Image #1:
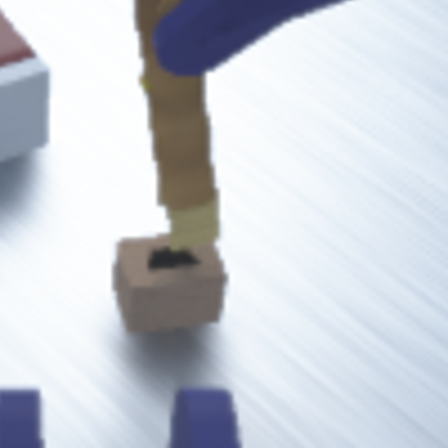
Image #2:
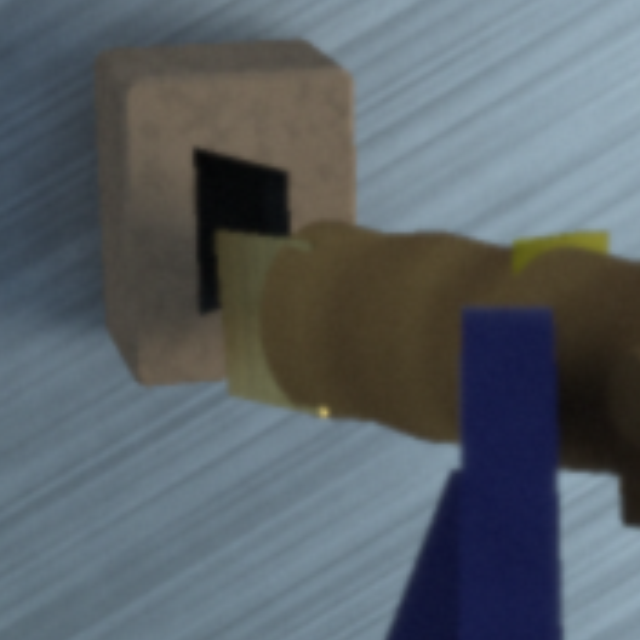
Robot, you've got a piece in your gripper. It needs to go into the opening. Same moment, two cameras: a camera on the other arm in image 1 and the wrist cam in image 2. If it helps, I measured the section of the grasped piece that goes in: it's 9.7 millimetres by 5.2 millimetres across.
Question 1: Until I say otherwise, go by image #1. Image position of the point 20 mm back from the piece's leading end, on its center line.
(181, 138)
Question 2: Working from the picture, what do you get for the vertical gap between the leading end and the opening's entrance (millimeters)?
3.6
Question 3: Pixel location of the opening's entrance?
(171, 257)
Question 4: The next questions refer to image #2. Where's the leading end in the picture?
(259, 307)
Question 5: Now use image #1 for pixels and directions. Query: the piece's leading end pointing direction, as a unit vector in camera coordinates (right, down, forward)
[0.19, 0.81, 0.55]
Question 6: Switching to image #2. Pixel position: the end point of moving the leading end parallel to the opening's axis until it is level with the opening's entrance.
(248, 293)
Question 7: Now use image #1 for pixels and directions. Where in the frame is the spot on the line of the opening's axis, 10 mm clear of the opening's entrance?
(175, 216)
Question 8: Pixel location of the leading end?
(193, 239)
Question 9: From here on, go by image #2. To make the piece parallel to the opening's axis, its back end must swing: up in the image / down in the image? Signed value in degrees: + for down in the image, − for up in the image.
7
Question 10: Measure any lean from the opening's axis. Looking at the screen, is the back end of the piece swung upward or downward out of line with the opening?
upward
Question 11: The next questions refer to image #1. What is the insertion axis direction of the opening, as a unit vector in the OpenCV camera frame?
[0.03, 0.63, 0.77]
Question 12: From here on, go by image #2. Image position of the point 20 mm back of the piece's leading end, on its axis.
(438, 337)
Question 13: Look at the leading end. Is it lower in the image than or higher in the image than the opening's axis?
Lower
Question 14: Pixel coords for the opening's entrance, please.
(243, 229)
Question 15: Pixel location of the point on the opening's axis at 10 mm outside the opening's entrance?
(275, 266)
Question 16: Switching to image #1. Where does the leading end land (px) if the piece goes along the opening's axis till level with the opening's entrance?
(191, 254)
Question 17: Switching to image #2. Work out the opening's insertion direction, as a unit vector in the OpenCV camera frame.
[-0.24, -0.27, 0.93]
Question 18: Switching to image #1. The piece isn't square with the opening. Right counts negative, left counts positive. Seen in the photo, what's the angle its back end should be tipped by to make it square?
-13°
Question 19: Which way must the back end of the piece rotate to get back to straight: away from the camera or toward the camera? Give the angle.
Toward the camera, 15°
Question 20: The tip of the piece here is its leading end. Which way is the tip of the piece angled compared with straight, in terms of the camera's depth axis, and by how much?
Toward the camera, 15°
